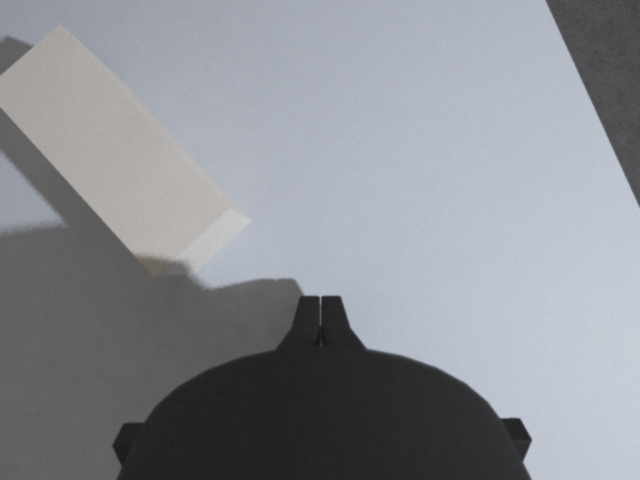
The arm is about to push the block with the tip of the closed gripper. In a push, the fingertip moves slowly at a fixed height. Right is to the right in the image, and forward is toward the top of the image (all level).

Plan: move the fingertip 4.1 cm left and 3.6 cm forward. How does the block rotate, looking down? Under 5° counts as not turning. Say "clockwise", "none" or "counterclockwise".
none
